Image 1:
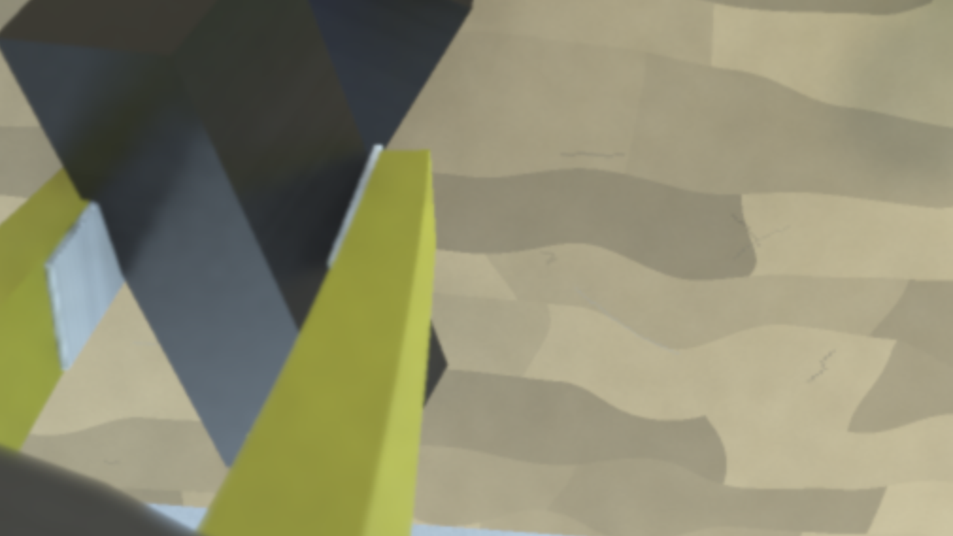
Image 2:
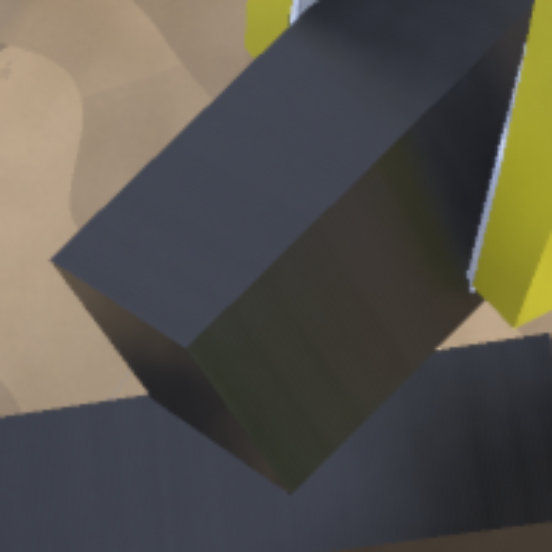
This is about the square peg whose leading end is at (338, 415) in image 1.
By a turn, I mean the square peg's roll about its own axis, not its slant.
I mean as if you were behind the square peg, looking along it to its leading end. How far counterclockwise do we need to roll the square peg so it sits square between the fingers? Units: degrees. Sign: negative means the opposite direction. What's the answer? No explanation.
21
